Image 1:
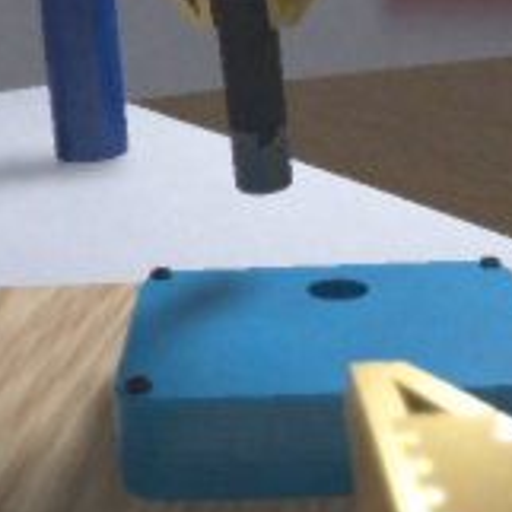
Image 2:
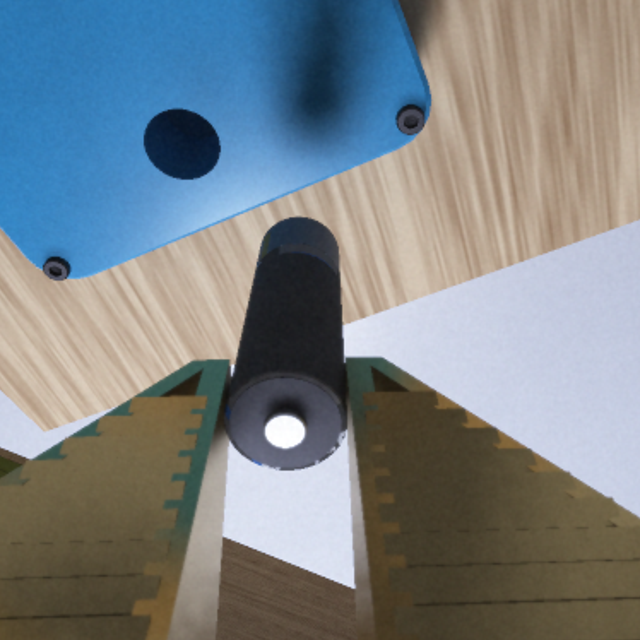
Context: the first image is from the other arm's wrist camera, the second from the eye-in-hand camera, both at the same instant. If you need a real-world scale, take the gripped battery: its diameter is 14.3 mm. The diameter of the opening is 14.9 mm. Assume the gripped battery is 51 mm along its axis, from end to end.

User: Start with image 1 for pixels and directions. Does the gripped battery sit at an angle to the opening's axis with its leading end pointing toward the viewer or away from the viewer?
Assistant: away
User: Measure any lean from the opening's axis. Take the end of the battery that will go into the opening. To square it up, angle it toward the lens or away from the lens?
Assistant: Toward the lens
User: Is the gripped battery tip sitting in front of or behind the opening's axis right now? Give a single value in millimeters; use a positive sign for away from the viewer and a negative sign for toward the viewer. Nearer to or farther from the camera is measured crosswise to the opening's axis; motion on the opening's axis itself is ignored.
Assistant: 19.3
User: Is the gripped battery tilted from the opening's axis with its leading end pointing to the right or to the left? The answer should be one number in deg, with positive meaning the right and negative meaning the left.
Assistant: 3
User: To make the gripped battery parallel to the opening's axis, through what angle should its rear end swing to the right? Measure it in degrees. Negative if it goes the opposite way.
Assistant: 3
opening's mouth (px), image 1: [337, 289]
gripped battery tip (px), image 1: [264, 184]
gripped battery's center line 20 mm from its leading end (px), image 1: [256, 108]
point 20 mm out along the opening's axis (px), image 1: [337, 207]
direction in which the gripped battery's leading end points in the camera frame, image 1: [0.12, 0.88, 0.47]
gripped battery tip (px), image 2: [299, 253]
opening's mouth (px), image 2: [182, 145]
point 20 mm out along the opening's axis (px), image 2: [163, 194]
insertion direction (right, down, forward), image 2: [-0.02, -0.59, 0.81]
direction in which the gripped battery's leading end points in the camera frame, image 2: [-0.02, -0.45, 0.89]
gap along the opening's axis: 20.8 mm
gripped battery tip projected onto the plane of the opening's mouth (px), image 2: [301, 198]
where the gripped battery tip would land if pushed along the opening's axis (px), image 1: [266, 264]
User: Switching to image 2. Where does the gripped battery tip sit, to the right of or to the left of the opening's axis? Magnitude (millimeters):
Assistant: 25.2 mm right
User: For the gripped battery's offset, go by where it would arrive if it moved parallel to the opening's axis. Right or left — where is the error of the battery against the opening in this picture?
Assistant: Right
